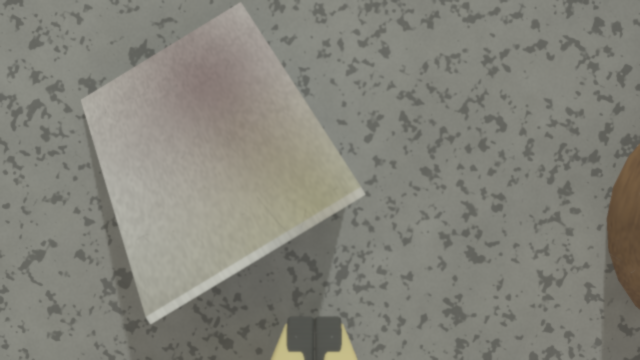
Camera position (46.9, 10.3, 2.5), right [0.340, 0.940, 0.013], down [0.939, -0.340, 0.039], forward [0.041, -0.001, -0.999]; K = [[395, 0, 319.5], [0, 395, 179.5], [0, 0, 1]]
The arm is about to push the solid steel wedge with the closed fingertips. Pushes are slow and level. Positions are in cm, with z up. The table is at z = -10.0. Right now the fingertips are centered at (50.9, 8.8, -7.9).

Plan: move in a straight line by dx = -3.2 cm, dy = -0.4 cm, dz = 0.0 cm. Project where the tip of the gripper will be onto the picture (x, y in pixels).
(257, 216)

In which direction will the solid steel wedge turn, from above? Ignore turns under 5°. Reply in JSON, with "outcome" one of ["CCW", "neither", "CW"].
{"outcome": "neither"}
